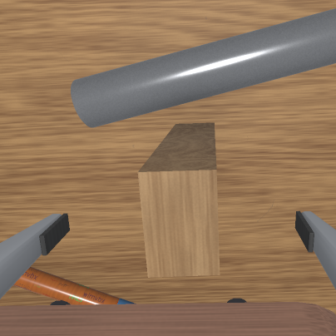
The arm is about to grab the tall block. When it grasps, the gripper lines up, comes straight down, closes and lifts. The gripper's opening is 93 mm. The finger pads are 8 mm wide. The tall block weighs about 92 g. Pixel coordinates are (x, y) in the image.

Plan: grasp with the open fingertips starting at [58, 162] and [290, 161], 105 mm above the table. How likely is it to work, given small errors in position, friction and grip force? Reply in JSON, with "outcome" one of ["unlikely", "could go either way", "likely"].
{"outcome": "could go either way"}
